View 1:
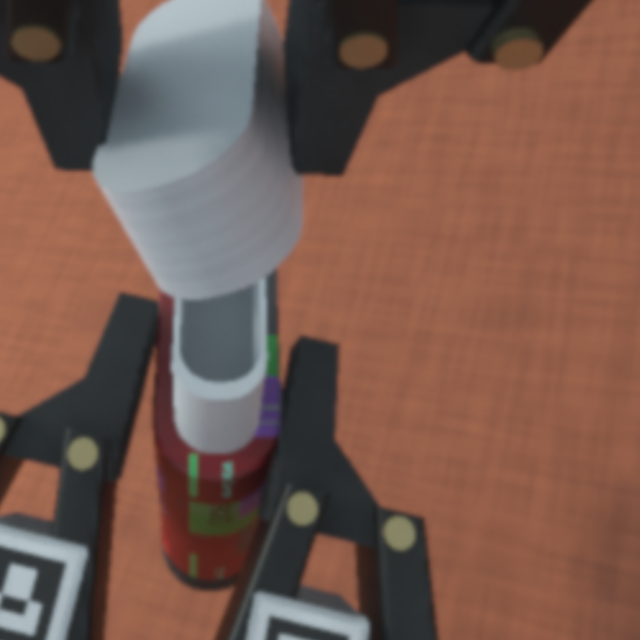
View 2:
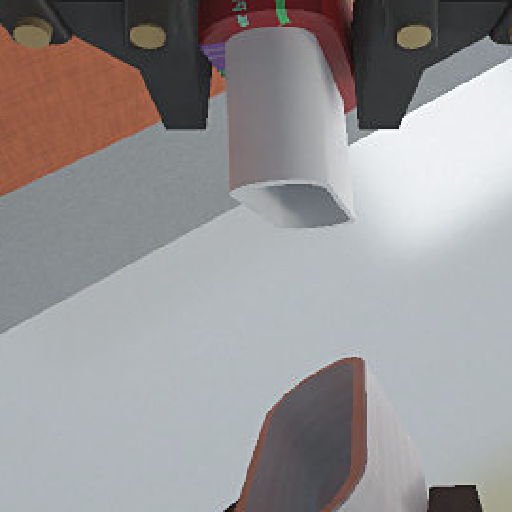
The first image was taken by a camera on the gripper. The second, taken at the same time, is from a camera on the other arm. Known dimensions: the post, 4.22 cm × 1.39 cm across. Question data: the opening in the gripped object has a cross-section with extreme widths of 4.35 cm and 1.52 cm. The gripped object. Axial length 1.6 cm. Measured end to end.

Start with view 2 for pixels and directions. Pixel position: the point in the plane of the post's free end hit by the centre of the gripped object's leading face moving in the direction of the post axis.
(289, 207)
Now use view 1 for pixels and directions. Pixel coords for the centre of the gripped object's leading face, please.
(234, 168)
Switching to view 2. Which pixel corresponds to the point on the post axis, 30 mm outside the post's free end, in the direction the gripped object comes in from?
(316, 426)
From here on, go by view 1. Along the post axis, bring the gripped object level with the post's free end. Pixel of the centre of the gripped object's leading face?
(228, 283)
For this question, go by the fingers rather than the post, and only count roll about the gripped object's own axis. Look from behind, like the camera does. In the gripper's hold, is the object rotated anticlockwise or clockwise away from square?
It's rotated clockwise by 4 degrees.
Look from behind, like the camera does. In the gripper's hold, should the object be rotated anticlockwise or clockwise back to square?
It should be rotated anticlockwise by 4 degrees.
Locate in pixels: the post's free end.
(220, 268)
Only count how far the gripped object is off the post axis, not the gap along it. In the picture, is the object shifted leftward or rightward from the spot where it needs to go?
It's shifted rightward.
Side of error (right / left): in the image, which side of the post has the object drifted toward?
Right
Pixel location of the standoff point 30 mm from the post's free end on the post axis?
(225, 155)
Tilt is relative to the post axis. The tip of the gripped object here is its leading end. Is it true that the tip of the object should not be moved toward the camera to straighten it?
Yes
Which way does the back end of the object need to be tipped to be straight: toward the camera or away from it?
The back end needs to be tipped toward the camera.
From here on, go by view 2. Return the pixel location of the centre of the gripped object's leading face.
(305, 436)
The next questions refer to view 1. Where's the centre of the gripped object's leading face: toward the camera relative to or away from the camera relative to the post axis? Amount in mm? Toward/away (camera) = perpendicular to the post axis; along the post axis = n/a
Toward, 3 mm
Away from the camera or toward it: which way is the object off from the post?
toward
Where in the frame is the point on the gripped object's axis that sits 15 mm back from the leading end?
(189, 75)
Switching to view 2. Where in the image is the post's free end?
(300, 209)
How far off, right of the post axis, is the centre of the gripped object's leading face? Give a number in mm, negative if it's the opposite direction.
-2
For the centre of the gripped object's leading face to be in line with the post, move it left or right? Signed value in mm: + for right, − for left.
2
